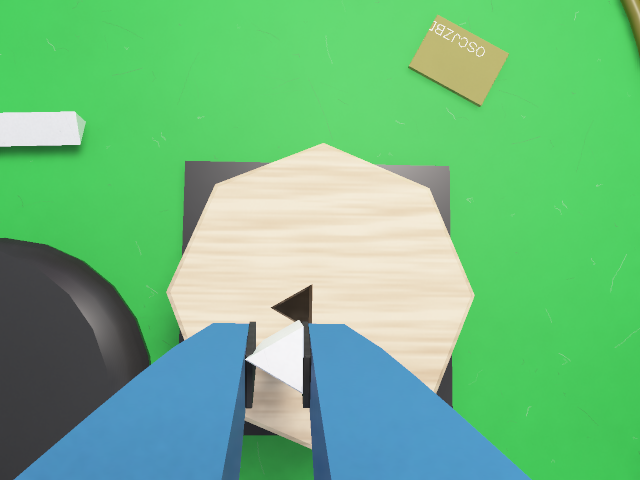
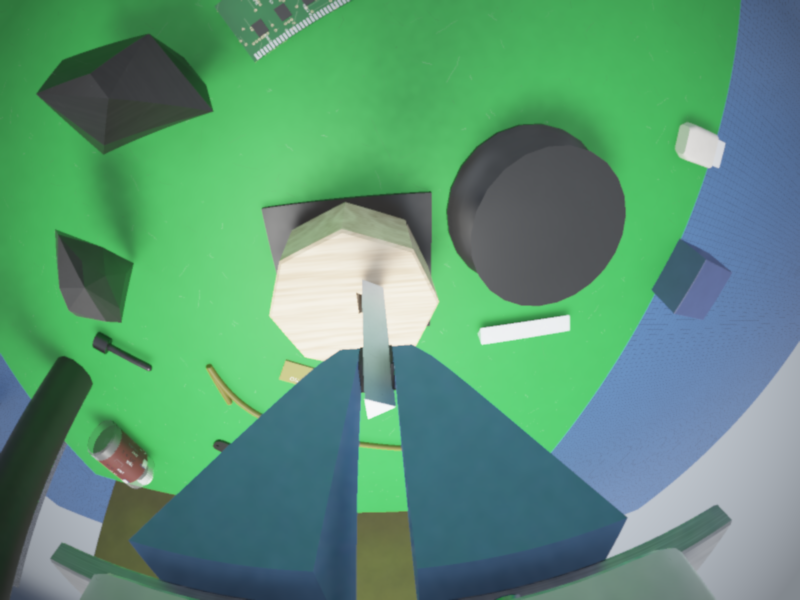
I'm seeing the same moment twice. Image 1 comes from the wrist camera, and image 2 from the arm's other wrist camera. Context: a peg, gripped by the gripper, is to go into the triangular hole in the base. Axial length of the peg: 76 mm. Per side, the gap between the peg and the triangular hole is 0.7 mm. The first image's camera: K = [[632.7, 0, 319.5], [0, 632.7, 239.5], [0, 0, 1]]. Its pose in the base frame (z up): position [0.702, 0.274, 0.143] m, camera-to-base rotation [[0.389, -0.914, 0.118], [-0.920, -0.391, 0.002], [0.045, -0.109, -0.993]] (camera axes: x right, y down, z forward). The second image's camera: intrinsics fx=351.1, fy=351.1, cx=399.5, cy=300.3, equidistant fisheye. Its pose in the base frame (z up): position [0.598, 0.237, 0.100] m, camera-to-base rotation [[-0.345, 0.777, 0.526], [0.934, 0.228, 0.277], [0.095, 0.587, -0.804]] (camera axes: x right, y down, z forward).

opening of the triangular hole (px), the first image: [298, 307]
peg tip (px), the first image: [286, 340]
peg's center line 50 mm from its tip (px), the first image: [285, 350]
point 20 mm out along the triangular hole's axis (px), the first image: [299, 307]
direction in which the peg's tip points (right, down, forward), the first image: [-0.04, 0.11, 0.99]
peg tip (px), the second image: [369, 288]
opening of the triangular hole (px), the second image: [365, 302]
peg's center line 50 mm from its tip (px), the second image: [373, 357]
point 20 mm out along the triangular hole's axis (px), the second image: [365, 327]
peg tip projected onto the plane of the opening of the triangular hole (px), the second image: [369, 287]
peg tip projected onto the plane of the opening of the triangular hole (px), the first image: [286, 339]
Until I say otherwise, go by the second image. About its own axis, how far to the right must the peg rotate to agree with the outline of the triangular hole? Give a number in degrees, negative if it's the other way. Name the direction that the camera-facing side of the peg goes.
0
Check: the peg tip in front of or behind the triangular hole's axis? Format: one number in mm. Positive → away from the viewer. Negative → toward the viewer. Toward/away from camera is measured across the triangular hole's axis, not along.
-10
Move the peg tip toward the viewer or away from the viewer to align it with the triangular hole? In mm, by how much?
away, 10 mm
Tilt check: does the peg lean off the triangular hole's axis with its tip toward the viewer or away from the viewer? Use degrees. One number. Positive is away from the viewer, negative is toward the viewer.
0
